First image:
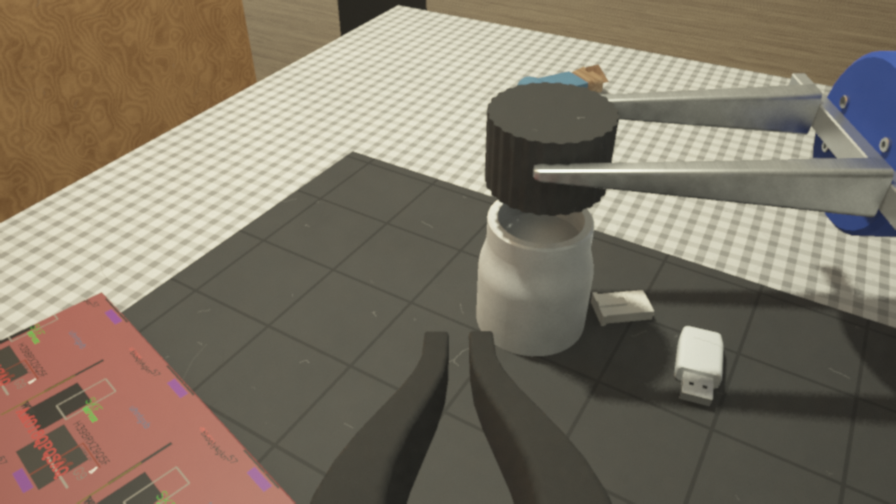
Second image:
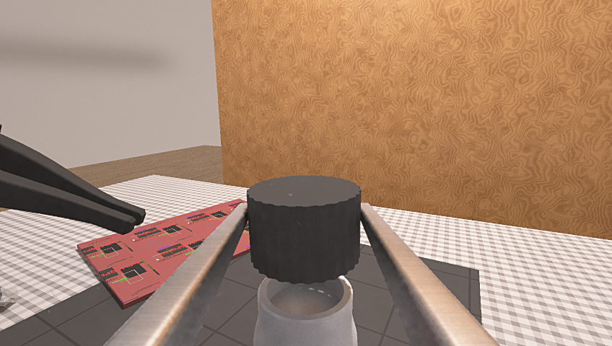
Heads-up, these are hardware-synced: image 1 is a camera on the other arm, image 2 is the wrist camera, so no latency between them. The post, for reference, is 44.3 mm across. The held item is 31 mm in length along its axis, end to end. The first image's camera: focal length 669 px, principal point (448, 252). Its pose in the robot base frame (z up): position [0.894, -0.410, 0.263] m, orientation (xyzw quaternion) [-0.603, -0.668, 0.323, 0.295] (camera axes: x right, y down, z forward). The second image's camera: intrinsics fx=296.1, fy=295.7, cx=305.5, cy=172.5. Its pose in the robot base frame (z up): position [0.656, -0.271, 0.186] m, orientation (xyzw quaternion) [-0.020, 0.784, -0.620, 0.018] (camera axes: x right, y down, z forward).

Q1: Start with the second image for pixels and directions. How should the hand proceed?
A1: It's lined up and straight, so slide it straight on.
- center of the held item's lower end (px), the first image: (545, 180)
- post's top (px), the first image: (540, 217)
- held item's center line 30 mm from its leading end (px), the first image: (552, 112)
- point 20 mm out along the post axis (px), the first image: (545, 176)
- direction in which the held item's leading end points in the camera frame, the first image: [0.01, 0.78, 0.63]
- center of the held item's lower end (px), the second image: (305, 252)
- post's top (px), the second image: (305, 287)
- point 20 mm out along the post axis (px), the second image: (305, 248)
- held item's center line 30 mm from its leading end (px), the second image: (303, 189)
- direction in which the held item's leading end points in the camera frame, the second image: [0.02, 0.98, 0.22]
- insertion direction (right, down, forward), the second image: [0.00, 0.97, 0.23]
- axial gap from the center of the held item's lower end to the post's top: 18 mm
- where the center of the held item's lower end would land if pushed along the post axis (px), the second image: (305, 288)
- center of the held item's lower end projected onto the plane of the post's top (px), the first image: (541, 217)
